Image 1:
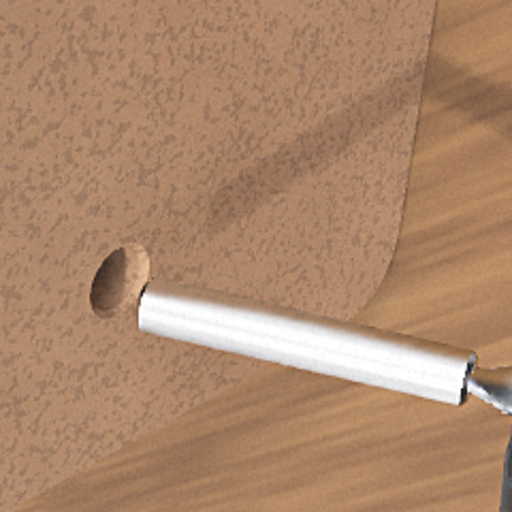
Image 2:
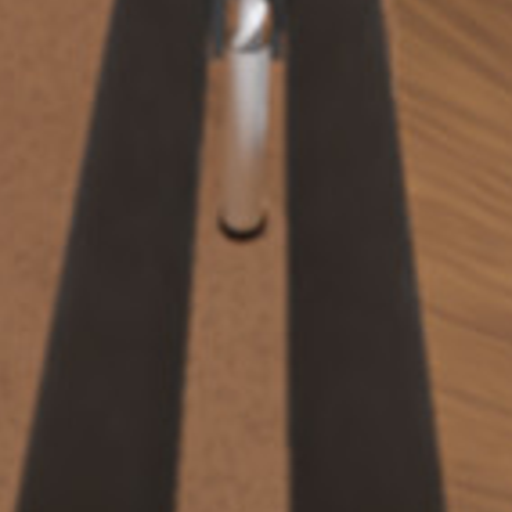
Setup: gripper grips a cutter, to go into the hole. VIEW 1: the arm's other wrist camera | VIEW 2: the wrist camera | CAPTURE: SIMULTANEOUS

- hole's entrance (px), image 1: x=120, y=281
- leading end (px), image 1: x=144, y=302
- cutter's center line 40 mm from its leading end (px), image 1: x=497, y=385
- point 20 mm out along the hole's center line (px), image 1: x=260, y=350
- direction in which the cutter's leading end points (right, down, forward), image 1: [-0.97, -0.22, 0.03]
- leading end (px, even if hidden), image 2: x=242, y=215
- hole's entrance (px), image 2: x=242, y=215
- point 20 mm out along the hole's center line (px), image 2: x=245, y=168
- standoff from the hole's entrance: 5.2 mm
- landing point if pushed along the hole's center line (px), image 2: x=241, y=226
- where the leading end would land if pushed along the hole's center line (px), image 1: x=108, y=285
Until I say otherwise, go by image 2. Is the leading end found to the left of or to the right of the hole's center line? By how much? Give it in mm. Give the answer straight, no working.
left, 0.1 mm
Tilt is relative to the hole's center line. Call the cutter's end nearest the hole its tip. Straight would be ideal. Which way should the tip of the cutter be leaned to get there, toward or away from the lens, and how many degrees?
Away from the lens, 21°
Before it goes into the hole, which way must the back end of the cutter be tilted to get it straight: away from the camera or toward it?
The back end must be tilted 21° toward the camera.
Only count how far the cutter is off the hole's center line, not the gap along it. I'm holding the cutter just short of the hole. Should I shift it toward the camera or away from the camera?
I should shift it away from the camera.
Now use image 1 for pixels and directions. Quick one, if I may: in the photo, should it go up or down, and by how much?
Up, 0.9 mm
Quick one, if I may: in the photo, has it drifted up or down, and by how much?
Down, 0.9 mm
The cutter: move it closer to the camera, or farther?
Farther
